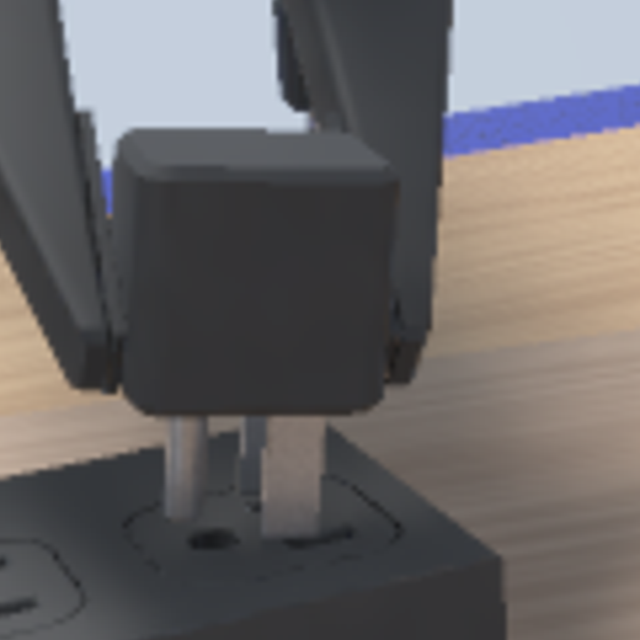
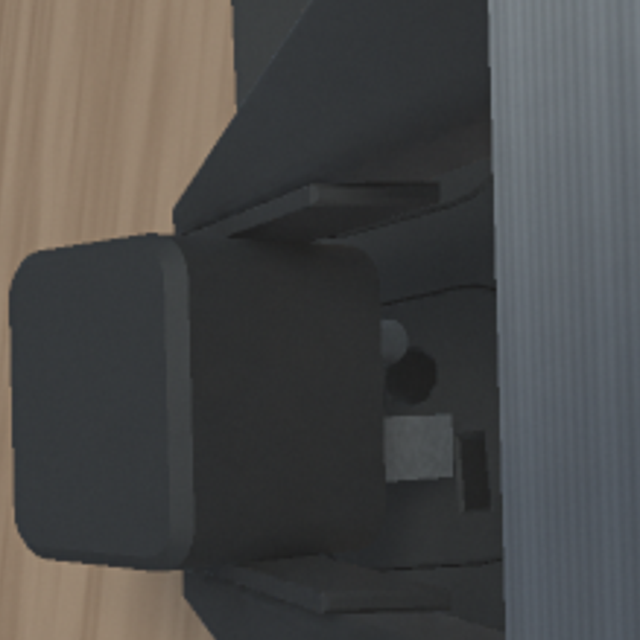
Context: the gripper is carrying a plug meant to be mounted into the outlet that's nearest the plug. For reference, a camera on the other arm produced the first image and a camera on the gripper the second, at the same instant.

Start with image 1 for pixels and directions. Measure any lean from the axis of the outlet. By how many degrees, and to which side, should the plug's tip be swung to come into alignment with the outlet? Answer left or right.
8 degrees, right
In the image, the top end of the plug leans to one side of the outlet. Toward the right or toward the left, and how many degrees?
Toward the right, 8°
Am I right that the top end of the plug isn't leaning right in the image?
No
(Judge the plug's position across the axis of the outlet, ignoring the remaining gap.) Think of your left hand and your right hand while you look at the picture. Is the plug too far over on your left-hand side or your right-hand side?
It's too far over on the left-hand side.
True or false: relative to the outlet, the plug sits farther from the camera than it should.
False
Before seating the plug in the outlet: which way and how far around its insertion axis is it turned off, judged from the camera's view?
clockwise 8°
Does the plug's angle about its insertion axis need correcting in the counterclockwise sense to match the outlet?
Yes.
